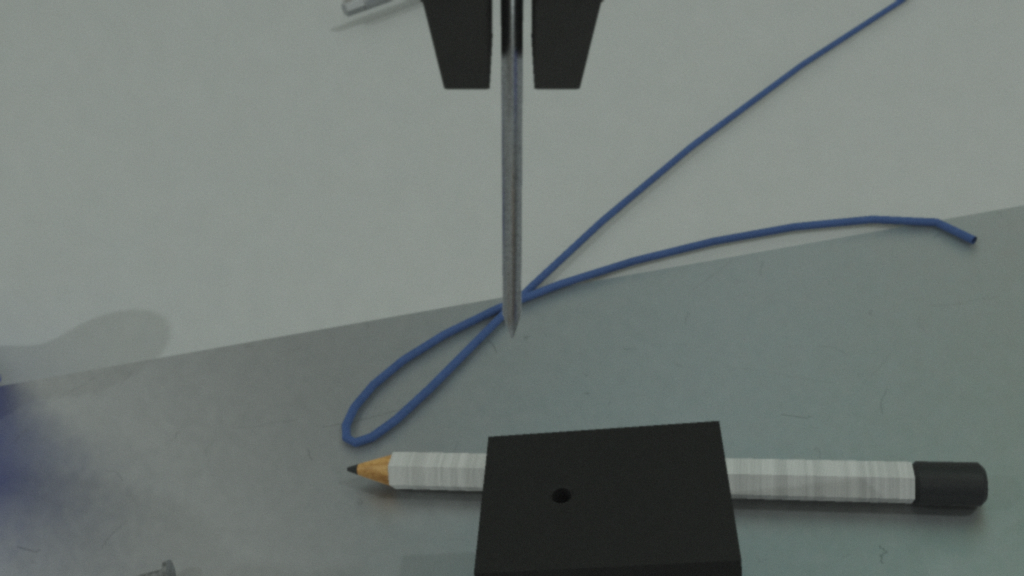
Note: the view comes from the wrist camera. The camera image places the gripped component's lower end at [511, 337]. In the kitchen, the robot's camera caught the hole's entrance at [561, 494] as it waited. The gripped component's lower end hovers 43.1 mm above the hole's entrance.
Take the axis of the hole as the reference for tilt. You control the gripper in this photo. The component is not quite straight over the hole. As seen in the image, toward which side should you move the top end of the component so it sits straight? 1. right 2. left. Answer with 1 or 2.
2
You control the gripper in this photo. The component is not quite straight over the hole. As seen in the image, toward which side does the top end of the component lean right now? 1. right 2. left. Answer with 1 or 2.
1
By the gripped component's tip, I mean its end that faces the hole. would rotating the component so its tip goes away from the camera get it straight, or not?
yes
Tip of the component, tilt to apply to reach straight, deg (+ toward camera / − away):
-4°
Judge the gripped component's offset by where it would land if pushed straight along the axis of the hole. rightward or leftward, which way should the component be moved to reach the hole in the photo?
rightward
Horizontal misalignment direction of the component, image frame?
left
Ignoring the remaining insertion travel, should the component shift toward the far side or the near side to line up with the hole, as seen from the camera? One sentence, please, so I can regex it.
It should shift toward the far side.
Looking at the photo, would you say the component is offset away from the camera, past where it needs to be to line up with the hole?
No
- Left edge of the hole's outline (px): [551, 495]
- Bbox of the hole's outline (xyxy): [551, 486, 571, 501]
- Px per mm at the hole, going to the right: 5.6
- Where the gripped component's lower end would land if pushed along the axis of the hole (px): [549, 529]
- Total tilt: 10°
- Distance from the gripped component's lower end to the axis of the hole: 8 mm
